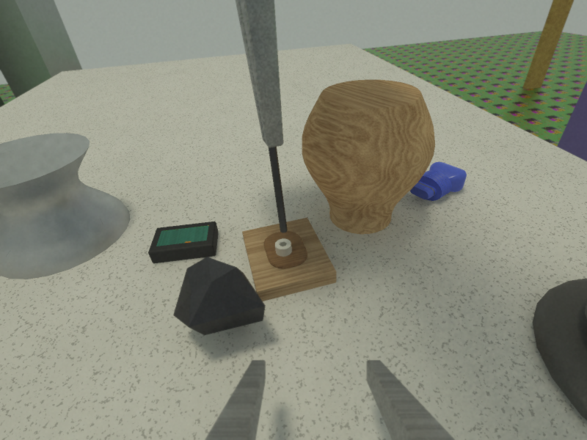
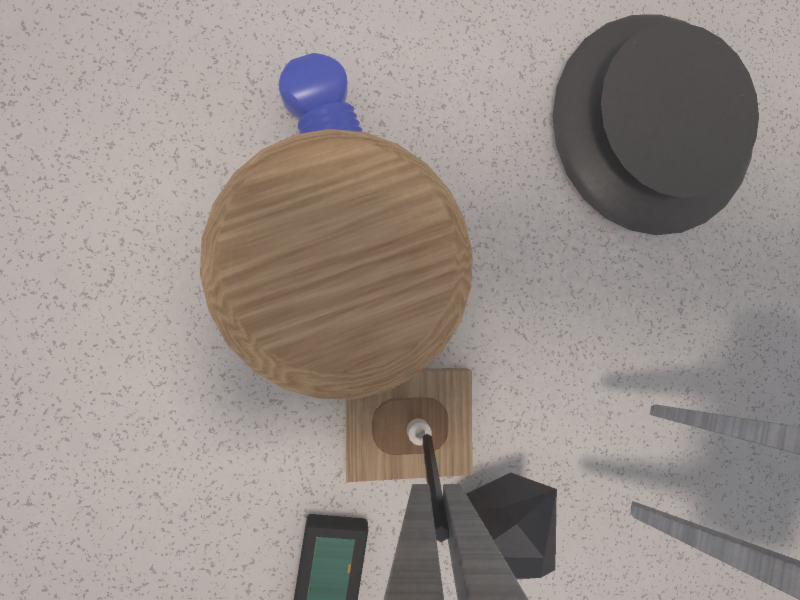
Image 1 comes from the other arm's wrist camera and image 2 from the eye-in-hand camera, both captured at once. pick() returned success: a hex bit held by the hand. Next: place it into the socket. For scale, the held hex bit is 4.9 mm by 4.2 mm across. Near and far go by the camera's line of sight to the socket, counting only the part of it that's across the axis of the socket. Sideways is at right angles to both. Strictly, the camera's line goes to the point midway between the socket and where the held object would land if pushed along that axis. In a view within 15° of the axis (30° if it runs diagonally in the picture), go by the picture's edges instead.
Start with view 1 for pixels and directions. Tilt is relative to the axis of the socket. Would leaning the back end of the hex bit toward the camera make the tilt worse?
No

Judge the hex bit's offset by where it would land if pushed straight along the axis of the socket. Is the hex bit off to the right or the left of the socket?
It's off to the right.

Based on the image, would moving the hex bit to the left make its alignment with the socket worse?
No

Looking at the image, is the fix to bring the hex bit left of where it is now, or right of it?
The fix is to bring it left.

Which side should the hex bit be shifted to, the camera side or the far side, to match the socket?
The far side, 0.8 mm.

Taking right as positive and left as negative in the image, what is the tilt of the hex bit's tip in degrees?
2°

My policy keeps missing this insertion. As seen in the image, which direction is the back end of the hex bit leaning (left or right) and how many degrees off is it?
Left, 2 degrees
